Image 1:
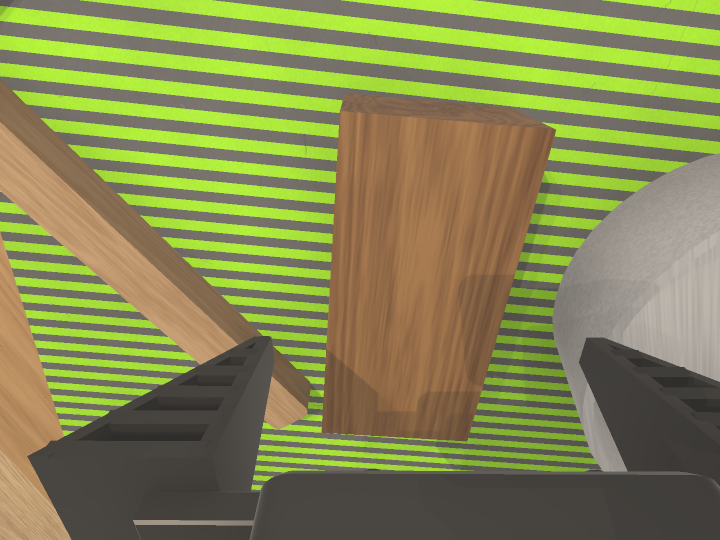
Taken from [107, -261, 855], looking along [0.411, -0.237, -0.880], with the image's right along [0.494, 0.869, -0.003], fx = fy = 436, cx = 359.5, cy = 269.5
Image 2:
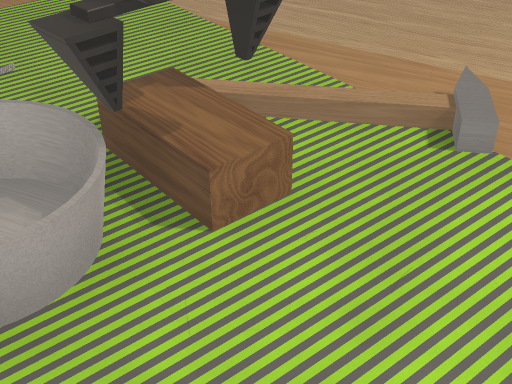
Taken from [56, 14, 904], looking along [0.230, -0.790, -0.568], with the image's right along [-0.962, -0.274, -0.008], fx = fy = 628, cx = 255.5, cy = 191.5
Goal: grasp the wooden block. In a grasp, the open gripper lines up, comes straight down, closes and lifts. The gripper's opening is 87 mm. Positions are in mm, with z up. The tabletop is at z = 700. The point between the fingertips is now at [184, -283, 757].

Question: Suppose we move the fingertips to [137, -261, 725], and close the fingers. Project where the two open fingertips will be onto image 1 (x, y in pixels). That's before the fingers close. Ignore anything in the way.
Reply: [262, 135] and [563, 136]

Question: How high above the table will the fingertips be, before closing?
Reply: 25 mm

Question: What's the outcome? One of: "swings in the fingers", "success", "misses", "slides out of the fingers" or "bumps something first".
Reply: success

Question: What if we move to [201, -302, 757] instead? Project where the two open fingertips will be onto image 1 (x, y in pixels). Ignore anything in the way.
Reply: [255, 408] and [537, 409]

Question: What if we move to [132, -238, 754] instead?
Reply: [306, 89] and [712, 90]

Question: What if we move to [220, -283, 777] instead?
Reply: [336, 484] and [650, 485]

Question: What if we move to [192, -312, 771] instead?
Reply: [195, 440] and [509, 441]

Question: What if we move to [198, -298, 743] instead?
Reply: [268, 369] and [529, 369]

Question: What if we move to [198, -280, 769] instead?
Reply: [304, 408] and [626, 409]

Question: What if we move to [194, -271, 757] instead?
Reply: [327, 357] and [633, 358]

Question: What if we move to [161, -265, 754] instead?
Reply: [280, 250] and [619, 251]
